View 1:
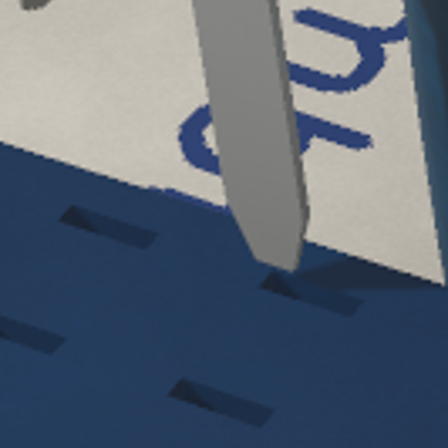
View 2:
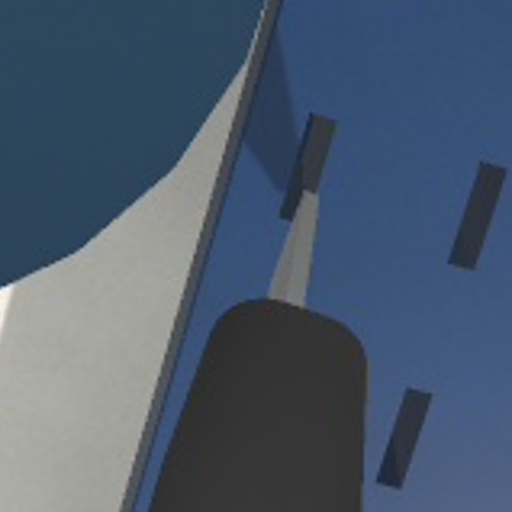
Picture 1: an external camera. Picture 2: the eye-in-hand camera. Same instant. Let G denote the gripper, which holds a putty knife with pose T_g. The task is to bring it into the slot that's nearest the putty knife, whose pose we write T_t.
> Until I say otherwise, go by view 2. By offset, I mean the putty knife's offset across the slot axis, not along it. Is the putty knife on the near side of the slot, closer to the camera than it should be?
No
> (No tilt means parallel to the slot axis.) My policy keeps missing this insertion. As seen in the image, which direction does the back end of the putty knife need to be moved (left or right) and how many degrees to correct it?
Right, 4 degrees
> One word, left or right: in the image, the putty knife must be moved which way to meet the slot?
right
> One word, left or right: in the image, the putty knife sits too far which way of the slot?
left
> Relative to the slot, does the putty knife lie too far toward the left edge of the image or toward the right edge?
It lies too far toward the left edge.
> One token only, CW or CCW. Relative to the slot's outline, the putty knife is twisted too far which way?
CW
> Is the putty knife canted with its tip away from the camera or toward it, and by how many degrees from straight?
Tip toward the camera, 2°
